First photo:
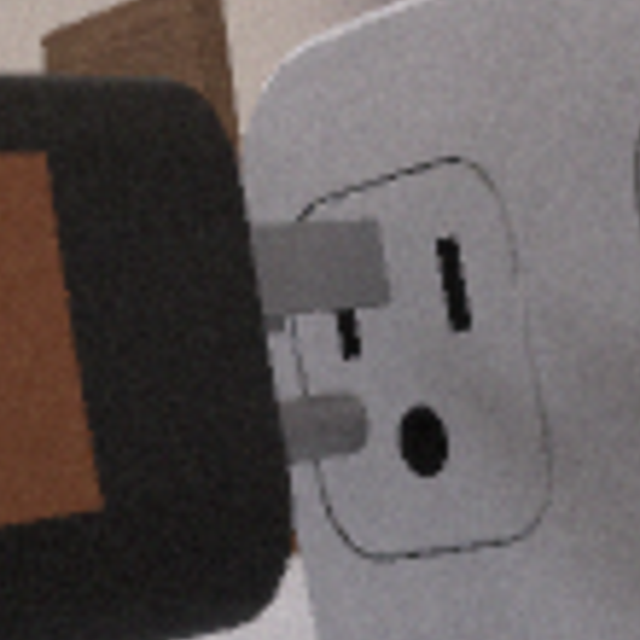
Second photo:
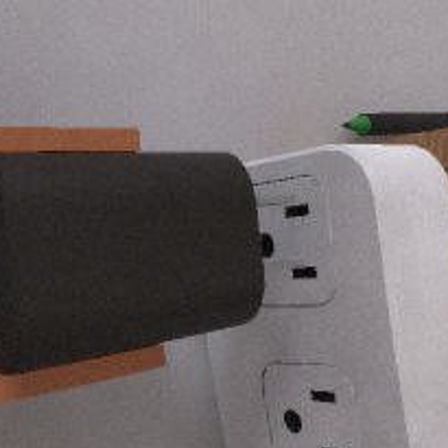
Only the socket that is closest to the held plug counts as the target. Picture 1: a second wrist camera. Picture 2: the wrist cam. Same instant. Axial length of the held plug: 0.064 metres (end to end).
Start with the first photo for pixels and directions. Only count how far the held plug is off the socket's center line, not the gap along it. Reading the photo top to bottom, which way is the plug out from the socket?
Toward the top

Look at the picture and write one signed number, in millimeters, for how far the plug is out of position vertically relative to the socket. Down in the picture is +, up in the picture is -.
-2.1 mm

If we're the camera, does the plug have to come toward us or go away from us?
toward us

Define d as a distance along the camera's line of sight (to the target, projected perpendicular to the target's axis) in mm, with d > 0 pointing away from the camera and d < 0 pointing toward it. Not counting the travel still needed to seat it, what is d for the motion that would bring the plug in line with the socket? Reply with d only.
-2.6

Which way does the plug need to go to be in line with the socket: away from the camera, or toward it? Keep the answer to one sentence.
It needs to go toward the camera.
